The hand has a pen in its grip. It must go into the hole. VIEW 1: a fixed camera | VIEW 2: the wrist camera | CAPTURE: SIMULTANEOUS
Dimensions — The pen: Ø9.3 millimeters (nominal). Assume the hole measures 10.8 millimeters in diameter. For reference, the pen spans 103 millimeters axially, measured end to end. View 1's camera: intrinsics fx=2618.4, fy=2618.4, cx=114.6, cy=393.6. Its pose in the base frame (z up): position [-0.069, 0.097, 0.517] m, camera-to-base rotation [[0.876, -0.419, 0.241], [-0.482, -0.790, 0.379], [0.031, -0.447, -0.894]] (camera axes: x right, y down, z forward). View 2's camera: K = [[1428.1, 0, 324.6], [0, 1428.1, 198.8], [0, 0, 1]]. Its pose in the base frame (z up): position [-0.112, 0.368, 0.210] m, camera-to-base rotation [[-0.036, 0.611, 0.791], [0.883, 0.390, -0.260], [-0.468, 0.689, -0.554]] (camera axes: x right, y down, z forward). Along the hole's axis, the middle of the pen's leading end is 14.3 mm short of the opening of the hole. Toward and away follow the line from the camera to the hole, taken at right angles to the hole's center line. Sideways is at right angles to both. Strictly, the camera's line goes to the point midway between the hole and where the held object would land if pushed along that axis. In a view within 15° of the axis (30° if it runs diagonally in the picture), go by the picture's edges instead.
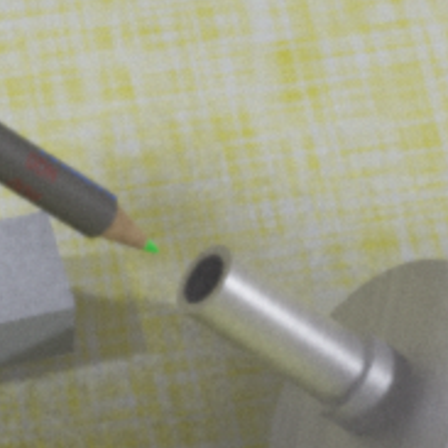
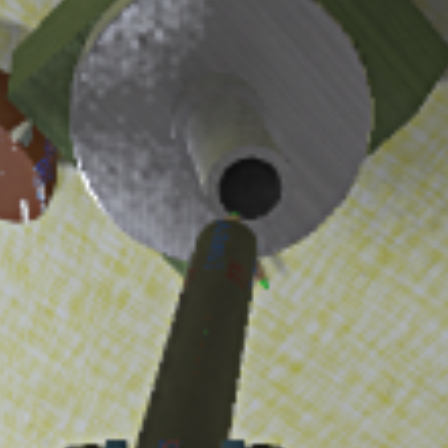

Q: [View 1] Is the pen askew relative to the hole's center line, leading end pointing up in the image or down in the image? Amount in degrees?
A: up, 1 deg

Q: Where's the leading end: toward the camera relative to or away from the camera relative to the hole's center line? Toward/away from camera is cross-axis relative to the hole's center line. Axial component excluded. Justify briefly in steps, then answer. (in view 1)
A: View 1: leading end at [157, 251], hole at [203, 279]
View 2: leading end at [234, 215], hole at [250, 188]
Let g be the gap along the axis, d the offset away from view 1's camera, and s the offset downward in view 1
s ≈ 0.5 mm
In view 1 it looks 10.0 mm out along the axis: 0.86 g + 0.52 d = 10.0
In view 2 it looks -3.9 mm across the axis (right is positive): 0.96 d + 0.29 s = -3.9
Solving: g = 14.2 mm, d = -4.2 mm
=> toward

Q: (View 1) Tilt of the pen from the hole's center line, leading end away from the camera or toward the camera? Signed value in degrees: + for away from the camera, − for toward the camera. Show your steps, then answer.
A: If it were straight, the pen would be seen about 60° from end-on
It's seen about 50° from end-on
Its rear end leans 60 - 50 = 10° toward the camera, so its leading end points away from the camera
=> 10

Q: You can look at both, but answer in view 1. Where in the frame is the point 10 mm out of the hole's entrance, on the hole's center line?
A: [165, 253]

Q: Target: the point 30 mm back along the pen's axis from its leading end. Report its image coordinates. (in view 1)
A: [48, 183]

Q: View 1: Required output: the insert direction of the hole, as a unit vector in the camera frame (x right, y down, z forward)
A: [0.73, 0.45, 0.51]

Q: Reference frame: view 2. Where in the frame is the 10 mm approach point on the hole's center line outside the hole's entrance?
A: [258, 206]

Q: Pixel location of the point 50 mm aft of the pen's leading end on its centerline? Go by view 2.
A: [206, 338]

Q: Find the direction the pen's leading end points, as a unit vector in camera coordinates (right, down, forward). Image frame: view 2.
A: [0.01, -0.29, 0.96]

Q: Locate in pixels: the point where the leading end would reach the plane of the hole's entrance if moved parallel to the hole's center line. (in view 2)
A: [224, 189]

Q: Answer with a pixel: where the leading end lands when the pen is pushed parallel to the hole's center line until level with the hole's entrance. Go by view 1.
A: [211, 287]

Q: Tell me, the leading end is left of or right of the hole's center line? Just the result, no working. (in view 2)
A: left

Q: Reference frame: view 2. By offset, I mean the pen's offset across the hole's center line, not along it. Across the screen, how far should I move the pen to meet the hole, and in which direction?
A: 3.9 mm to the right
